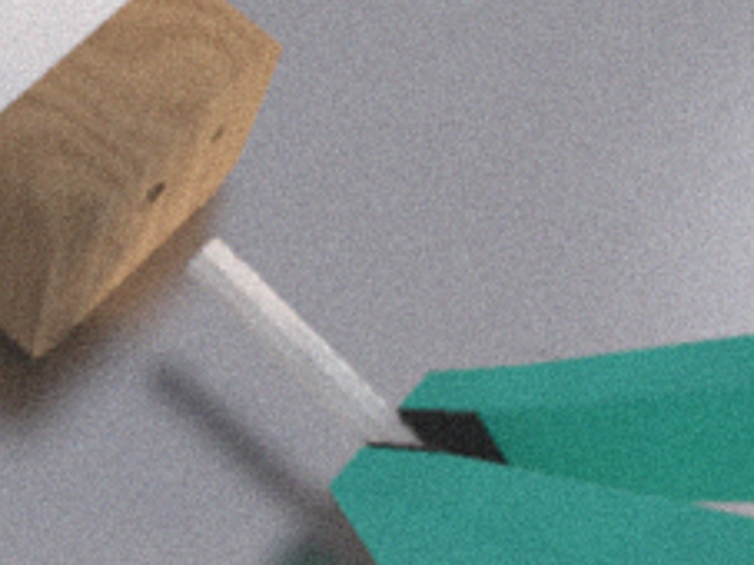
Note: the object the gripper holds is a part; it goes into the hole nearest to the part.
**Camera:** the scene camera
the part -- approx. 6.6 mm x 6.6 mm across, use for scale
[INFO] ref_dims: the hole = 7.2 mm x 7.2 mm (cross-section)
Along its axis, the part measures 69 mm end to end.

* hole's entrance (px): (149, 199)
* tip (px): (200, 253)
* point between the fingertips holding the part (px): (409, 470)
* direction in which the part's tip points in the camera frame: [-0.69, -0.70, 0.20]
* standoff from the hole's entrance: 11.2 mm
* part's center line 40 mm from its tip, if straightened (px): (399, 423)
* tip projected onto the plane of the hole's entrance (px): (148, 208)
